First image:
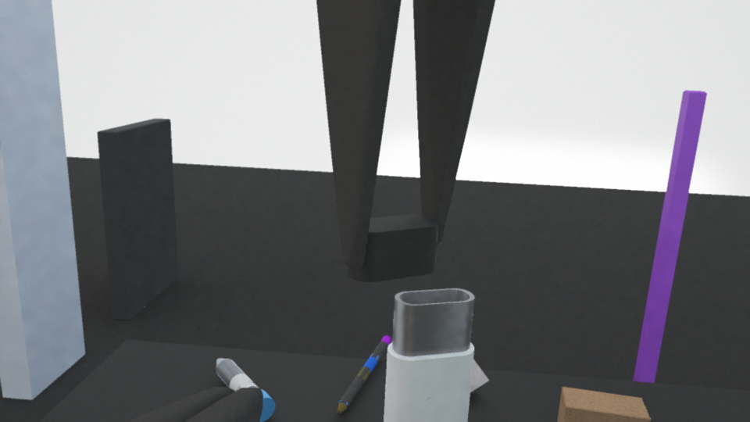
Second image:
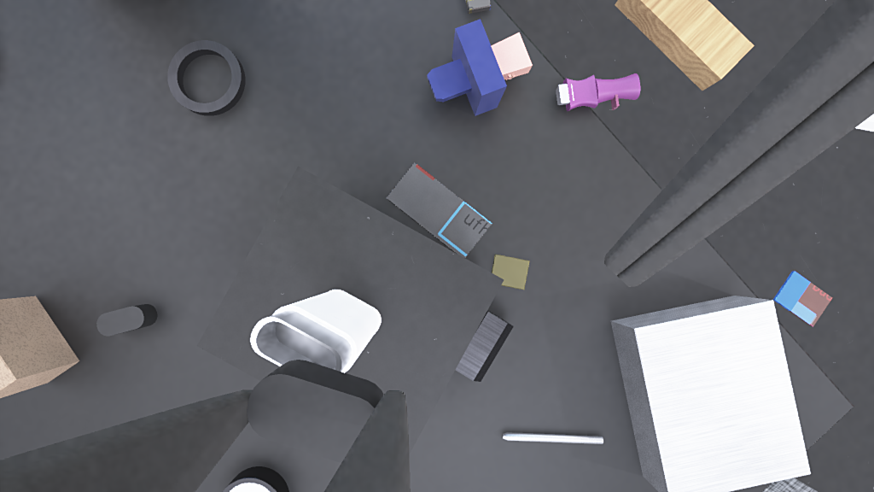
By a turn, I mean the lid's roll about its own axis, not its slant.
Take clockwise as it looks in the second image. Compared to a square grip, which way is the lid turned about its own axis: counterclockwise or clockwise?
Clockwise

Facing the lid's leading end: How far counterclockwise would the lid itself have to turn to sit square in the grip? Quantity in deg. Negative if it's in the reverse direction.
-17.1

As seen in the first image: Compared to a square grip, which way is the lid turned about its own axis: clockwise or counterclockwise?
Clockwise
